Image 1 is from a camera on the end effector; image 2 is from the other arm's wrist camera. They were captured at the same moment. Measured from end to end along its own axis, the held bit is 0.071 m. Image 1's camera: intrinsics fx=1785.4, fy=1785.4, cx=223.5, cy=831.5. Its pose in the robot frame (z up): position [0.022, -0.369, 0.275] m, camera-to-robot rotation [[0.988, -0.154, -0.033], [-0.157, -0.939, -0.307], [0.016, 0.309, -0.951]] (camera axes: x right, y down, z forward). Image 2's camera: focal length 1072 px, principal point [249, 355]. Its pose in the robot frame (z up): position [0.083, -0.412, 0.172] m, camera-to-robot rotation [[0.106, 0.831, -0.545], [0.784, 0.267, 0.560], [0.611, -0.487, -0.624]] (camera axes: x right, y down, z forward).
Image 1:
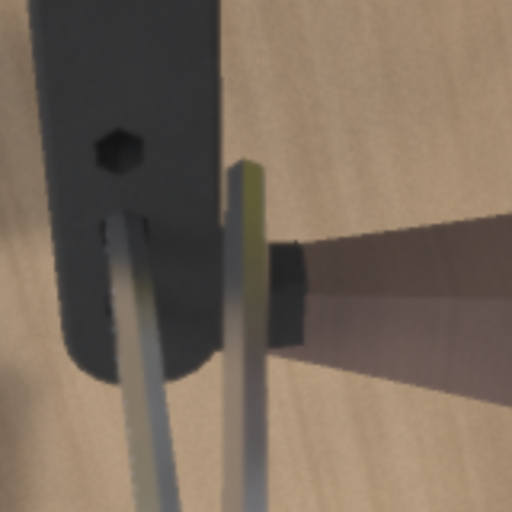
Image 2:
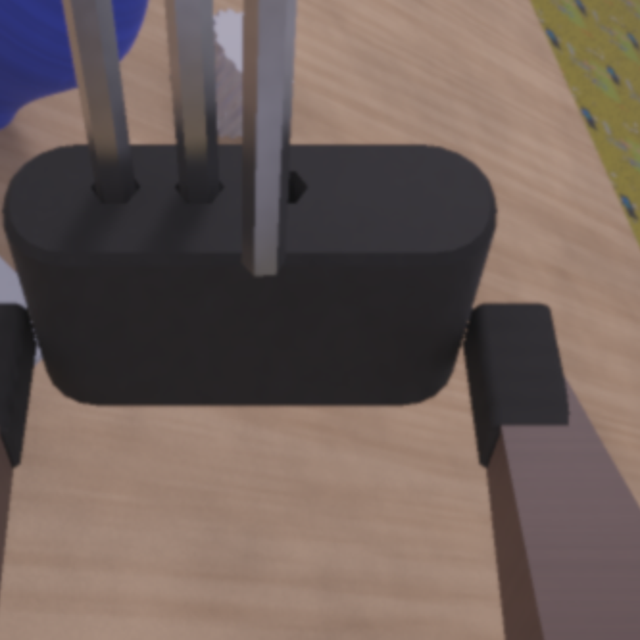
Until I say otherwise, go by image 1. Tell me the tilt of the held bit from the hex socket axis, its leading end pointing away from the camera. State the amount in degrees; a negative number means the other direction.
+1

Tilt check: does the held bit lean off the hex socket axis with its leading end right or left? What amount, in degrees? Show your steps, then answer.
Leading end at [245, 175]
30 mm back along its center line: [245, 432]
If it were straight, that would be at [294, 433]
The difference has a component of 48.3 px left
At about 14.03 px/mm, that's 48.3 / 14.03 = 3.4 mm
Its rear end leans asin(3.4 / 30) = 7° that way, so its leading end points right
Final answer: Right, 7°

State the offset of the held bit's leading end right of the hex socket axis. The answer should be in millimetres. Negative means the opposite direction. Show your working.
Leading end at [245, 175], hex socket at [119, 152]
Gap along the axis ≈ 1.6 mm
Pushed straight in, it lands at [243, 163]
Its miss has a component of 120.4 px right
Scale that way ≈ 12.38 px/mm
Offset = 120.4 / 12.38 = 9.7 mm
Final answer: +9.7

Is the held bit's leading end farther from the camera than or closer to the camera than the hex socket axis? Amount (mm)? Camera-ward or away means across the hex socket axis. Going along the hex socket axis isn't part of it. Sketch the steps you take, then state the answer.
Image 1: leading end at [245, 175], hex socket at [119, 152]
Image 2: leading end at [263, 263], hex socket at [283, 187]
Let g be the gap along the axis, d the offset away from image 1's camera, and s the offset to the right in image 1
s ≈ 9.7 mm
In image 1 it looks 2.9 mm out along the axis: 0.57 g + 0.82 d - 0.05 s = 2.9
In image 2 it looks -6.4 mm out along the axis: 0.67 g - 0.11 d - 0.73 s = -6.4
Solving: g = 1.5 mm, d = 3.1 mm
Final answer: Farther, 3.1 mm
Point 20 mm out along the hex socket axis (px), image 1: [140, 316]
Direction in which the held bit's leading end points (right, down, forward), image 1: [0.01, -0.82, 0.57]
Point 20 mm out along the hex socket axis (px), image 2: [290, 4]
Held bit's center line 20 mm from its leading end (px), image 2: [268, 59]
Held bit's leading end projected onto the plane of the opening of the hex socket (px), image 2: [263, 275]

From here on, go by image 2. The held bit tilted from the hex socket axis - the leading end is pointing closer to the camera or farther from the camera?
Closer
